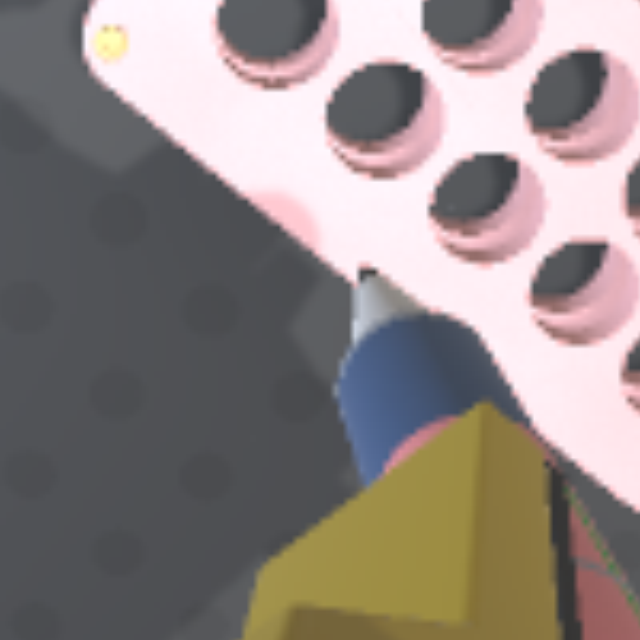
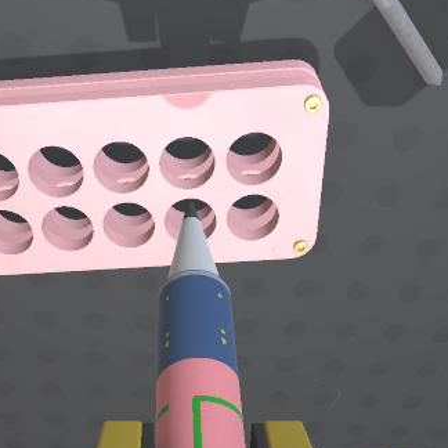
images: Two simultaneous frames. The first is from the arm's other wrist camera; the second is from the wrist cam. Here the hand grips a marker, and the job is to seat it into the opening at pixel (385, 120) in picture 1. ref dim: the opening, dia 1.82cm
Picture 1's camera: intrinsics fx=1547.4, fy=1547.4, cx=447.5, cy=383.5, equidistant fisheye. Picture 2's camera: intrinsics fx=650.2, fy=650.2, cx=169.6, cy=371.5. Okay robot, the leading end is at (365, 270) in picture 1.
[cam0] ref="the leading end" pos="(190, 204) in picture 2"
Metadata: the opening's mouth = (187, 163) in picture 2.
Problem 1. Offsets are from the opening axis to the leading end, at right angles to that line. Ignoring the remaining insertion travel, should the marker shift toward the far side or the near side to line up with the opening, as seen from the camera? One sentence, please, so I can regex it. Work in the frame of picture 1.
It should shift toward the near side.
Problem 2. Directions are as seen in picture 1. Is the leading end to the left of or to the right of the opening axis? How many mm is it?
9.9 mm left
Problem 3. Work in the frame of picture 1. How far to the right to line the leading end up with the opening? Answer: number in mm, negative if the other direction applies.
+9.9
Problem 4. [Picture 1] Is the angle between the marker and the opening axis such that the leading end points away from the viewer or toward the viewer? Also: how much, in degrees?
1° away
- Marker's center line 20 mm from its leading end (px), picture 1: (389, 324)
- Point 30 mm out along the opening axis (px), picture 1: (412, 176)
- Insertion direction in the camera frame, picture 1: [-0.15, -0.40, 0.90]
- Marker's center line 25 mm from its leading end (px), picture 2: (192, 262)
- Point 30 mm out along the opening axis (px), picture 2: (189, 212)
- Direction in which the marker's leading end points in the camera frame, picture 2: [0.00, -0.73, 0.68]
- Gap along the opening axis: 44.1 mm
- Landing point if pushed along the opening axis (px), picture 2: (187, 131)
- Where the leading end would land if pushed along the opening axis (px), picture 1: (334, 171)
